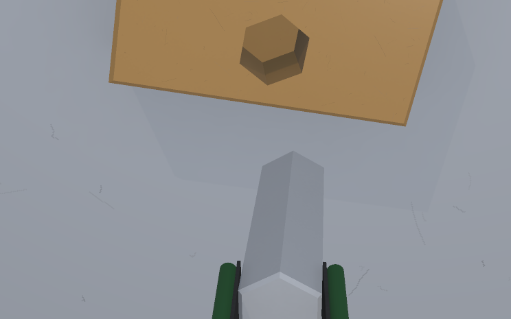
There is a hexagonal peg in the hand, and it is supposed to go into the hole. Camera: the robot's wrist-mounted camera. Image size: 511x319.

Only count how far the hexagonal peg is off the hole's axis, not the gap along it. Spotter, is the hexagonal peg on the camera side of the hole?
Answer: No
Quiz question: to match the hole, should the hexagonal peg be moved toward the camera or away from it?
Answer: Toward it
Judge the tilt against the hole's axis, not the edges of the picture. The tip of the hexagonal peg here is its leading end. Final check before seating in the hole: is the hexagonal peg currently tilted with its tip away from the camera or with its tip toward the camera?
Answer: It is tilted with its tip 3° away from the camera.
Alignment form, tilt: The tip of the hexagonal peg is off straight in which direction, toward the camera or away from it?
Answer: The tip is off straight by 3° away from the camera.
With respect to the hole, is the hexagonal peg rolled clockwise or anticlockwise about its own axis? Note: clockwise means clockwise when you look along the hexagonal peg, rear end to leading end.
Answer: Anticlockwise
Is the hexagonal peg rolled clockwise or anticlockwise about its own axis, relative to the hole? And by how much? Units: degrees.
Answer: 11° anticlockwise
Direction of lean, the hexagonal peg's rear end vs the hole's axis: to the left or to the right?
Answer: Left
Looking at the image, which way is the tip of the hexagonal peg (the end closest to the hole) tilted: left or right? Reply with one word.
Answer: right
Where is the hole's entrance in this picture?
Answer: [274, 50]
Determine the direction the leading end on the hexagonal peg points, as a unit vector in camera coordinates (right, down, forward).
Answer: [0.10, -0.44, 0.89]
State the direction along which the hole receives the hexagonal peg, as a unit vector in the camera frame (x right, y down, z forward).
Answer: [-0.05, -0.45, 0.89]
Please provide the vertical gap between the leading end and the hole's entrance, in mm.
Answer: 35.7
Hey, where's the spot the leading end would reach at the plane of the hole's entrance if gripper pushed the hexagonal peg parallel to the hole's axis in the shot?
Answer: [281, 130]
